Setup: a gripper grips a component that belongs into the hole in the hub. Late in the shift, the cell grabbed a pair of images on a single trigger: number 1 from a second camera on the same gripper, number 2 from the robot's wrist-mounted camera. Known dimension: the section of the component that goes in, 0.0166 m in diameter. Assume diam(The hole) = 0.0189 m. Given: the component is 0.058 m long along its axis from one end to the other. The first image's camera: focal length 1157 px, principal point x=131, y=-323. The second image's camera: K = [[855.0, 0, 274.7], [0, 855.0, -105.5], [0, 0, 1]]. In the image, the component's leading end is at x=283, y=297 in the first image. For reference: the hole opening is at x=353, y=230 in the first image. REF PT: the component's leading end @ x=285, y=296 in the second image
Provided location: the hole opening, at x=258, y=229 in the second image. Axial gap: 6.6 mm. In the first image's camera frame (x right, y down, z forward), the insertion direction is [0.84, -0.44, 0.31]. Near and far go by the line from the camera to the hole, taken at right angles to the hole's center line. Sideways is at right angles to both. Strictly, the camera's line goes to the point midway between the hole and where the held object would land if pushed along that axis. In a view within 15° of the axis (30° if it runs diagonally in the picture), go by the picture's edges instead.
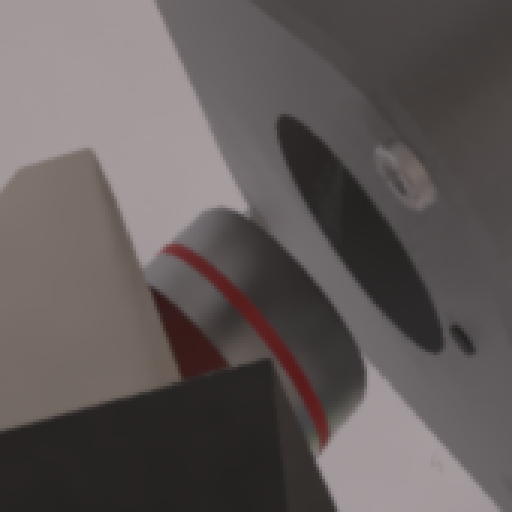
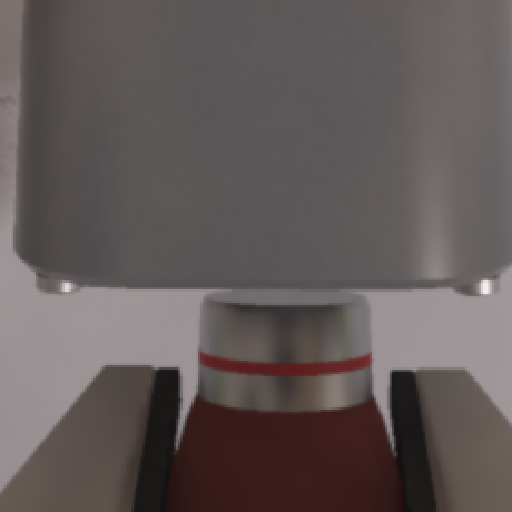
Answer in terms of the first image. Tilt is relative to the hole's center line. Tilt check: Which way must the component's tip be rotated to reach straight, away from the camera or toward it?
The tip must be rotated 8.2° toward the camera.
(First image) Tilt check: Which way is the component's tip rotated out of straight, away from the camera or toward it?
The tip is rotated 8.2° away from the camera.
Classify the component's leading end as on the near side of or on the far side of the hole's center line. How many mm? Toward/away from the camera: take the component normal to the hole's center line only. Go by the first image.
2.9 mm to the far side
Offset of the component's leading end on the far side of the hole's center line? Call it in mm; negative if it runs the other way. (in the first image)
+2.9
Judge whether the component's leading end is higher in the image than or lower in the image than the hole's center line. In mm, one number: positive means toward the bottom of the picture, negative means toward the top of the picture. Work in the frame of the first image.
+0.7
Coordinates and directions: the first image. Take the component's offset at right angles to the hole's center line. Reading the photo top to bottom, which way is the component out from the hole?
Toward the bottom
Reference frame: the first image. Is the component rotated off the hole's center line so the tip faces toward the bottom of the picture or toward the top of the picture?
Up
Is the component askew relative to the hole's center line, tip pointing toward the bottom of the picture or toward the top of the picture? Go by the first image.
Up
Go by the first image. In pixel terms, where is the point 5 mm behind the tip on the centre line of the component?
x=237, y=347
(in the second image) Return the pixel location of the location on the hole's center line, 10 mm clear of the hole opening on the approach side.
x=257, y=338
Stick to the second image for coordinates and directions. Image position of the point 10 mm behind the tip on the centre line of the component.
x=284, y=412
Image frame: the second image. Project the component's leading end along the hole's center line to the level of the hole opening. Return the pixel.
x=285, y=226
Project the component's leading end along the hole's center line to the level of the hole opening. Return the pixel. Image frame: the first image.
x=352, y=245
